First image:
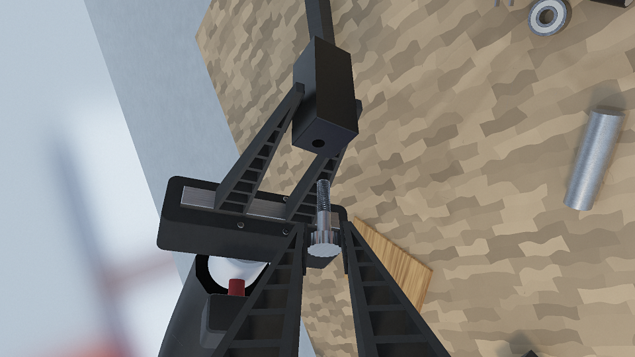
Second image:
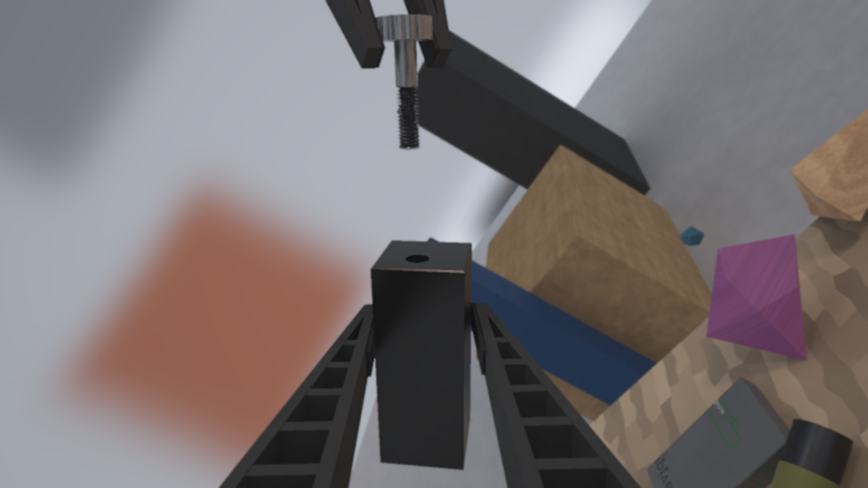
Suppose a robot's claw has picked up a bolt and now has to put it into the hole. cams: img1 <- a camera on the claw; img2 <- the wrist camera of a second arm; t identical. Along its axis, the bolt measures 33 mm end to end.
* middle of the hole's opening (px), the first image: (318, 143)
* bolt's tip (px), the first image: (323, 182)
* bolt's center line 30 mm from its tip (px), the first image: (324, 243)
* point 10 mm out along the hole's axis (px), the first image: (318, 159)
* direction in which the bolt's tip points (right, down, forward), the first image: [-0.01, -0.83, 0.56]
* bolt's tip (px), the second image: (409, 148)
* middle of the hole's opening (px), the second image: (417, 258)
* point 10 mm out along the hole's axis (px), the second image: (416, 223)
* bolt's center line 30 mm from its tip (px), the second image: (404, 30)
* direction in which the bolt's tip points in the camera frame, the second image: [0.03, 0.95, 0.31]
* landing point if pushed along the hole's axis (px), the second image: (412, 249)
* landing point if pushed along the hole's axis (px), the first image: (321, 133)

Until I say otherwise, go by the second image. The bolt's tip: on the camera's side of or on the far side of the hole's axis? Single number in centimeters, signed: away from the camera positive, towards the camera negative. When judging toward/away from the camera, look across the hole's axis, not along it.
0.81

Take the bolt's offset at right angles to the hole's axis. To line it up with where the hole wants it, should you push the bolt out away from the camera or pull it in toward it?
Pull in

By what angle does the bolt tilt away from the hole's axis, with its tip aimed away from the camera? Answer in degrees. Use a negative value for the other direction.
0

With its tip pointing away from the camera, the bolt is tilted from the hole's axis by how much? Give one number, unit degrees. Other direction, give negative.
0

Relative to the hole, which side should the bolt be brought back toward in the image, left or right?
Right

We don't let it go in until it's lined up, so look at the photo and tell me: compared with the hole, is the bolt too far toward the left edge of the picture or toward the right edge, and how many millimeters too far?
Toward the left edge, 1.4 mm
